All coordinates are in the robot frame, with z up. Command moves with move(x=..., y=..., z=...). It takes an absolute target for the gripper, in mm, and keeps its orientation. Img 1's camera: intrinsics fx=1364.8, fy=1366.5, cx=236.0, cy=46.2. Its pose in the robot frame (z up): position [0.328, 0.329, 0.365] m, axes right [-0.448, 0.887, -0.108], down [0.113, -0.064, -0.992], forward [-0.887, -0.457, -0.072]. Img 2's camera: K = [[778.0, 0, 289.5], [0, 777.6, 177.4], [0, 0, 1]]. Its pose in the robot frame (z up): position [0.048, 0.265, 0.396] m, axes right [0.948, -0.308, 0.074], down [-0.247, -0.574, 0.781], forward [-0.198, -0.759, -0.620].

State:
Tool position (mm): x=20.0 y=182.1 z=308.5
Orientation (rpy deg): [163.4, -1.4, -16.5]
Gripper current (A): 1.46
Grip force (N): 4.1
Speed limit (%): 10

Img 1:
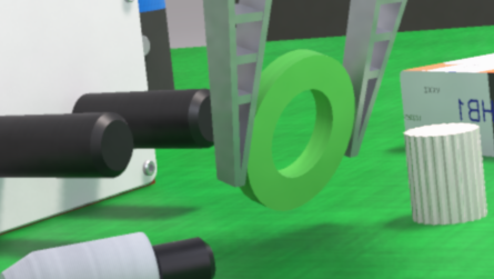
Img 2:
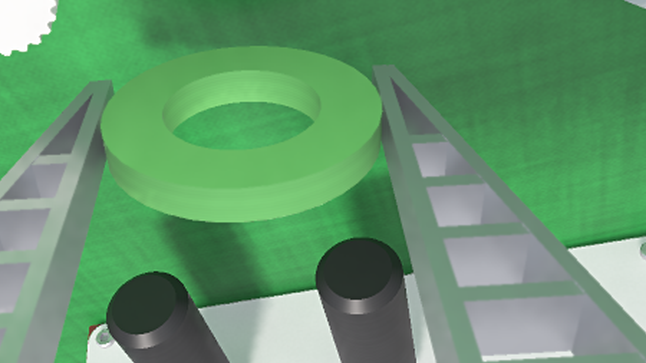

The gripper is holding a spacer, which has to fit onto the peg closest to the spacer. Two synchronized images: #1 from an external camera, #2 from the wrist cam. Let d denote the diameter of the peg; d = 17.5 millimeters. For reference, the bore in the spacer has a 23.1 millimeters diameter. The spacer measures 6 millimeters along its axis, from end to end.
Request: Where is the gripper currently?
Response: x=20.0 y=182.1 z=308.5
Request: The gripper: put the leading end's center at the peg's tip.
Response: move(x=26.1, y=135.5, z=306.4)
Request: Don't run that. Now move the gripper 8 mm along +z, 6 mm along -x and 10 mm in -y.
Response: move(x=14.0, y=172.1, z=316.5)
